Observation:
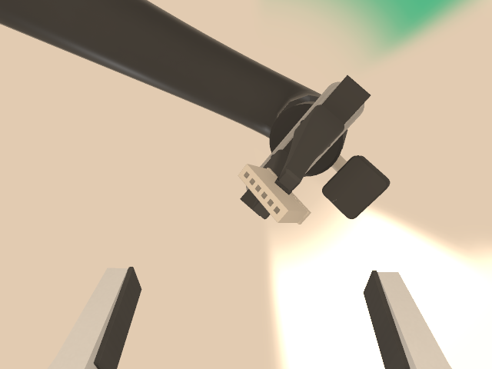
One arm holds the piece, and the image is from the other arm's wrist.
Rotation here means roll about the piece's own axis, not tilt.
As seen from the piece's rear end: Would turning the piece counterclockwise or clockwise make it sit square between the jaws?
counterclockwise

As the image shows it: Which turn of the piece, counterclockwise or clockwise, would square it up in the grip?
clockwise
